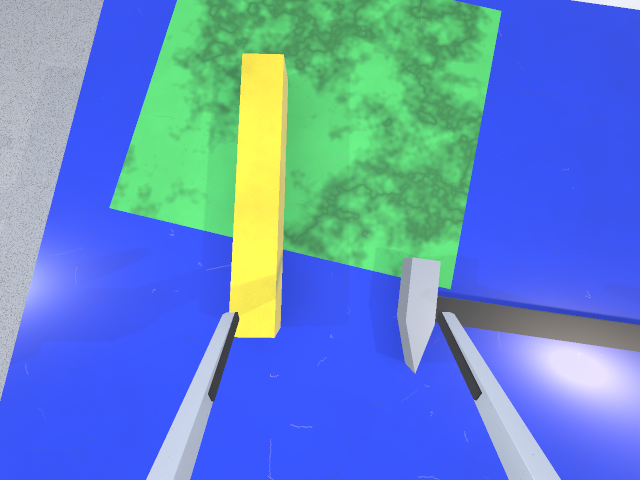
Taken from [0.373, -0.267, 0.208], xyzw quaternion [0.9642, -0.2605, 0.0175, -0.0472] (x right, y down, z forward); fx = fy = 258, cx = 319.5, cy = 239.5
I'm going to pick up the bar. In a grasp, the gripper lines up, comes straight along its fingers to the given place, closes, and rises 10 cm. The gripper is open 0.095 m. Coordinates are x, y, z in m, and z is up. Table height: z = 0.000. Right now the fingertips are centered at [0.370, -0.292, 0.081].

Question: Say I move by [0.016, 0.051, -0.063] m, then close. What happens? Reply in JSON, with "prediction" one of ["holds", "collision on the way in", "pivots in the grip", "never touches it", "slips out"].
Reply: {"prediction": "collision on the way in"}

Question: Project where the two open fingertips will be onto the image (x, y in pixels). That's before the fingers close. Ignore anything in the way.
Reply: [250, 227] and [378, 227]

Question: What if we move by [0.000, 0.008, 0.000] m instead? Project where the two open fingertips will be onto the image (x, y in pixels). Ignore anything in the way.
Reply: [230, 299] and [427, 299]

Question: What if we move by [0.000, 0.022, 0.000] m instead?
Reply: [216, 274] and [412, 274]

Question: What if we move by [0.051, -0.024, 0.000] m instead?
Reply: [356, 305] and [552, 305]

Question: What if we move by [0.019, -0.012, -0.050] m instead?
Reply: [294, 302] and [435, 302]
